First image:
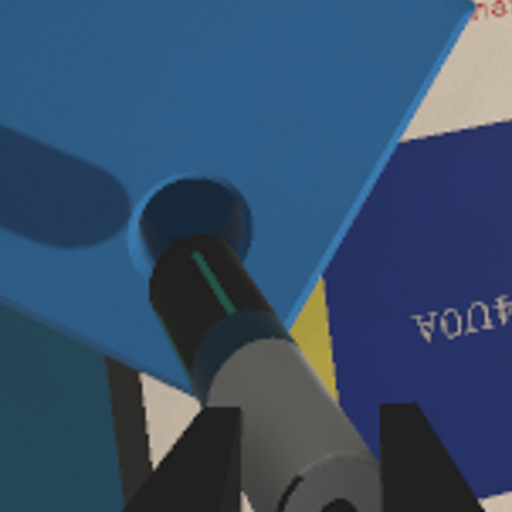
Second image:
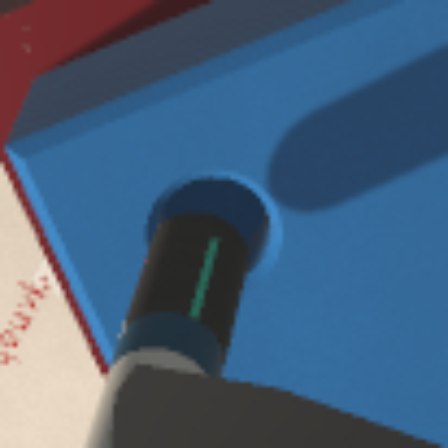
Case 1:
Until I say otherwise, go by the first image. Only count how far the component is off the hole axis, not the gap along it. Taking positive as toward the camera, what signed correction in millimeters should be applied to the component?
+2 mm
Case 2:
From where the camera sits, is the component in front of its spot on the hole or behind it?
behind
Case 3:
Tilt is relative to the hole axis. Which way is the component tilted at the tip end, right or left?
Left
